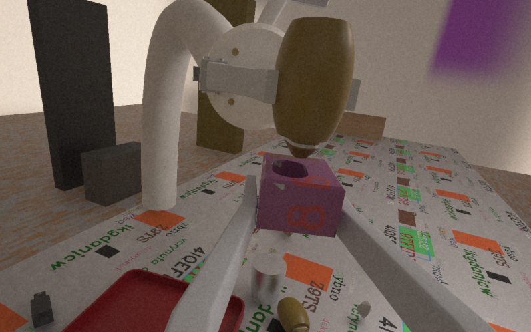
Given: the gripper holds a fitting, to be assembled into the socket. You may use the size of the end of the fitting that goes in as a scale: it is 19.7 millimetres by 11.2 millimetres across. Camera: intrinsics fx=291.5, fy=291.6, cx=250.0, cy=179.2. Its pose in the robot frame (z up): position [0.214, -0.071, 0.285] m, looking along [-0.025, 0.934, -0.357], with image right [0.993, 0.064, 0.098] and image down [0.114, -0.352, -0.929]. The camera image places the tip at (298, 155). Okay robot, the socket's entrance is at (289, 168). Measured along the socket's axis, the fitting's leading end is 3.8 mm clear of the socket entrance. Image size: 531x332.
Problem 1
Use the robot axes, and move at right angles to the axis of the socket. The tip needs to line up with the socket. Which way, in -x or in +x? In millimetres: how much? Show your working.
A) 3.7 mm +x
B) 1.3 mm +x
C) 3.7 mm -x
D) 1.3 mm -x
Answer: Move right ≈ -2.9 mm, along [0.99, -0.12, 0.00]
Move away from the camera ≈ -7.1 mm, along [0.12, 0.99, -0.02]
x: -2.9 × 0.99 + -7.1 × 0.12 = -3.7 mm
Final answer: C
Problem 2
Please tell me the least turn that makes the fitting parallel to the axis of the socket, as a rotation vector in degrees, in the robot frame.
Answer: [0, 0, 0]
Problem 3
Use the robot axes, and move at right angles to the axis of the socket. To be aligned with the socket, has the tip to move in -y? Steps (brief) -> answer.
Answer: Move right ≈ -2.9 mm, along [0.99, -0.12, 0.00]
Move away from the camera ≈ -7.1 mm, along [0.12, 0.99, -0.02]
y: -2.9 × -0.12 + -7.1 × 0.99 = -6.7 mm
Final answer: Yes
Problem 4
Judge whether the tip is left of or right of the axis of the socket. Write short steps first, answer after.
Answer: Tip at (298, 155), socket at (289, 168)
Gap along the axis ≈ 3.8 mm
Pushed straight in, it lands at (297, 164)
Its miss has a component of 7.1 px right
Scale that way ≈ 2.48 px/mm
Offset = 7.1 / 2.48 = 2.9 mm
Final answer: Right
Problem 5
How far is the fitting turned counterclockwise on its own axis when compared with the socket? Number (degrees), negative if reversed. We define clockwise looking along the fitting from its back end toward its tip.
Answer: 14
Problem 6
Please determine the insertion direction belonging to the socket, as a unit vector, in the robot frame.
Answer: [0.00, -0.02, -1.00]
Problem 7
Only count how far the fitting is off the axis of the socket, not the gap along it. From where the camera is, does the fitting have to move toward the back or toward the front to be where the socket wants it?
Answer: front
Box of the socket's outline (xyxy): [271, 160, 308, 177]
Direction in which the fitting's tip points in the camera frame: [-0.10, 0.93, 0.34]
